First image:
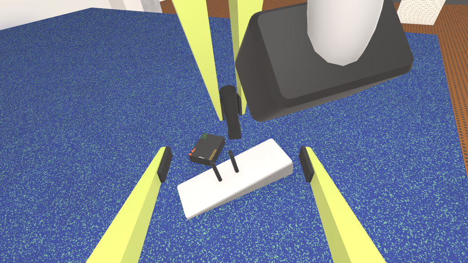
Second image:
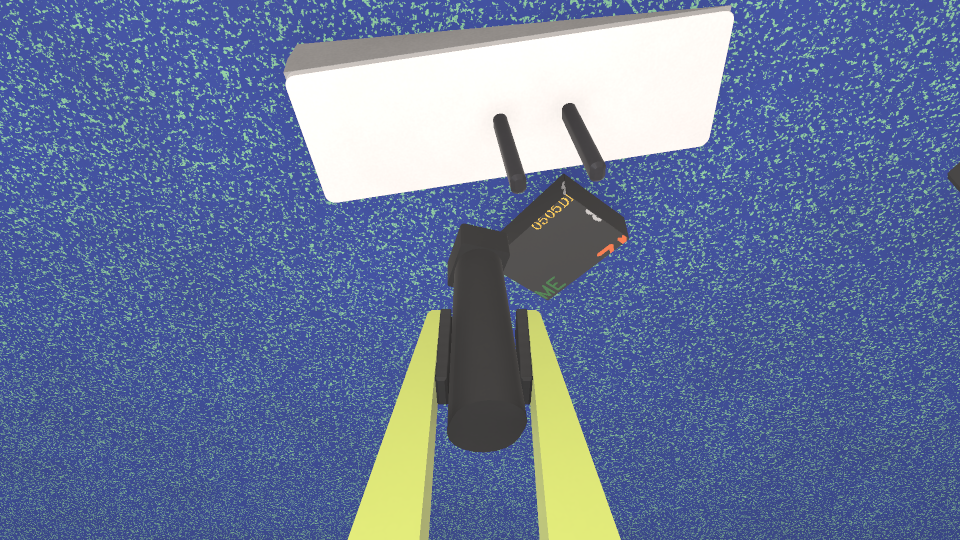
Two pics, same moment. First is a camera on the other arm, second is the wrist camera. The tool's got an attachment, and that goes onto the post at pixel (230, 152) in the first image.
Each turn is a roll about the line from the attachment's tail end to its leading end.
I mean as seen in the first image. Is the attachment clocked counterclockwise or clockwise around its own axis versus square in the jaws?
clockwise
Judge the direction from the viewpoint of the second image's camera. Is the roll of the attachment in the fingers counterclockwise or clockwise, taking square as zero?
clockwise
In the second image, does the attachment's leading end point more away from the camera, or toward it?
away
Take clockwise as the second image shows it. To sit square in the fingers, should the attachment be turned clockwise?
no
